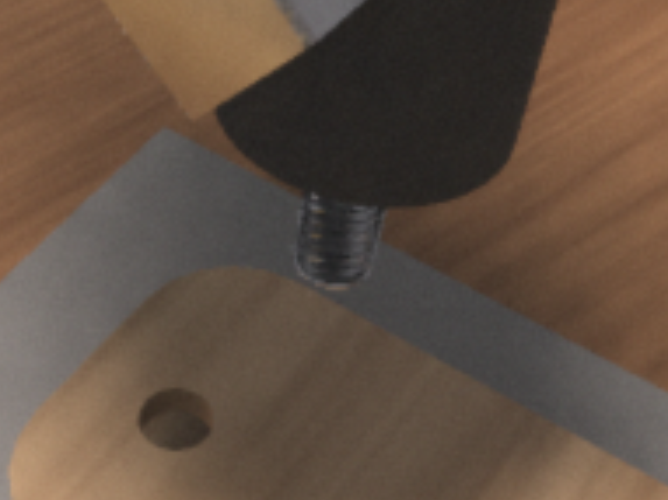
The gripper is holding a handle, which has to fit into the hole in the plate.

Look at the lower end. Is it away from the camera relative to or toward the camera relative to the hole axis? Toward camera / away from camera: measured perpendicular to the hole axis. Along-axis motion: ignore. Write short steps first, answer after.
Lower end at (331, 262), hole at (176, 419)
Gap along the axis ≈ 23.8 mm
Pushed straight in, it lands at (309, 411)
Its miss has a component of 15.4 px away from the camera
Scale that way ≈ 7.02 px/mm
Offset = 15.4 / 7.02 = 2.2 mm
=> Away

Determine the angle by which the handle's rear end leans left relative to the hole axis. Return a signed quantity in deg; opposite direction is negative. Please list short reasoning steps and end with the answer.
Lower end at (331, 262)
20 mm back along its center line: (373, 67)
If it were straight, that would be at (359, 80)
The difference has a component of 14.8 px right
At about 12.38 px/mm, that's 14.8 / 12.38 = 1.2 mm
Its rear end leans asin(1.2 / 20) = 3° that way, so its lower end points left
=> -3

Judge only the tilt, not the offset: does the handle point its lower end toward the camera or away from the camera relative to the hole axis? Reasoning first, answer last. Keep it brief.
If it were straight, the handle would be seen about 44° from end-on
It's seen about 50° from end-on
Its rear end leans 50 - 44 = 6° away from the camera, so its lower end points toward the camera
=> Toward
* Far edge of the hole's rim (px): (178, 388)
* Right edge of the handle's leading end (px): (370, 266)
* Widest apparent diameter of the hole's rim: 75 px
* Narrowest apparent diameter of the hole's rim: 62 px
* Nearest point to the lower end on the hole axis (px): (171, 270)
